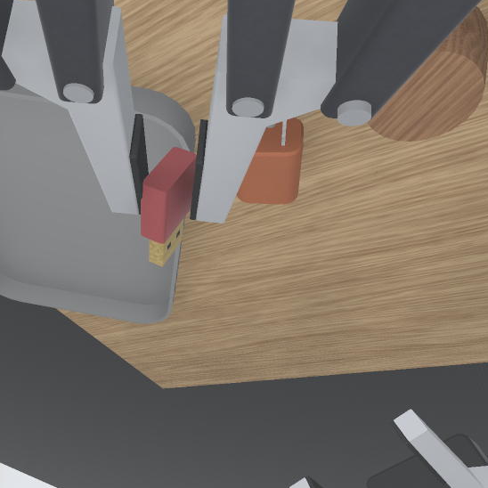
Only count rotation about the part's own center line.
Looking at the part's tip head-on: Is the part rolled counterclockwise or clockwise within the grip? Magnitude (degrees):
Counterclockwise, 23°

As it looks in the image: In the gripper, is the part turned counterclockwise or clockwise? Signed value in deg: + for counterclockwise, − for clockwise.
-23
